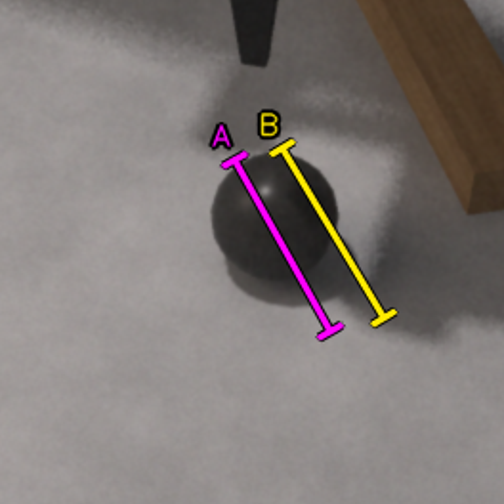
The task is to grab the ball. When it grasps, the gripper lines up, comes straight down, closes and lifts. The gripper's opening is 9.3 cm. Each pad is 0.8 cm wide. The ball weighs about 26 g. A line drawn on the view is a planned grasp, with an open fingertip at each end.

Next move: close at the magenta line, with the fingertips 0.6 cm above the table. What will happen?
It's held firmly, and lifts cleanly.
